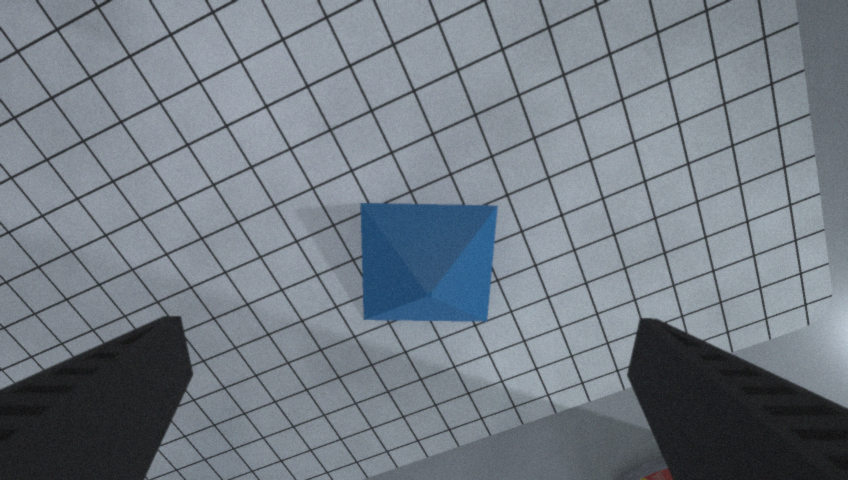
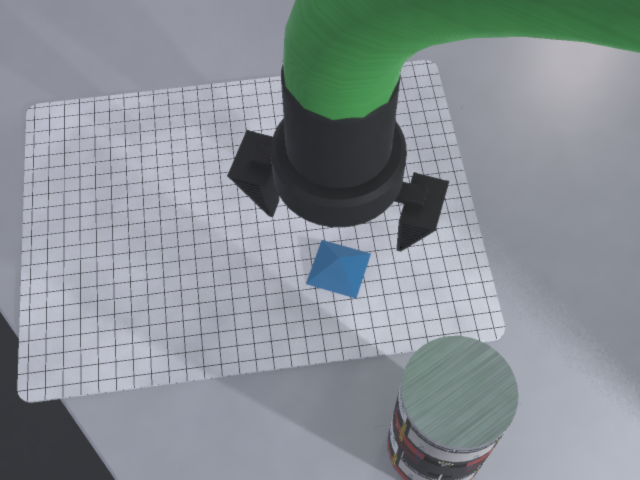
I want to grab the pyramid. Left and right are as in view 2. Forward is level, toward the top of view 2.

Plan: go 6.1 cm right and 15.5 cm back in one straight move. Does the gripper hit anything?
Yes
